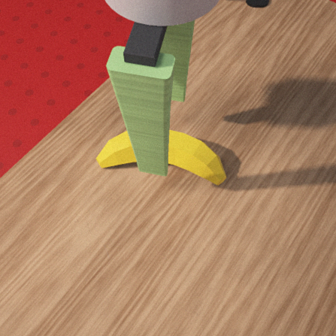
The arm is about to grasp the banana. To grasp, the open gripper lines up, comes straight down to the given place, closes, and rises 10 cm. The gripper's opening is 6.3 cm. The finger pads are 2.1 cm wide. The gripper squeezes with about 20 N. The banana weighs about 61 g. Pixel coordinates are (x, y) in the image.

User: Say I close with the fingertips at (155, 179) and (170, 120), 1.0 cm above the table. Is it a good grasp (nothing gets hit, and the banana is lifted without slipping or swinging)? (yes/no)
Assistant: yes
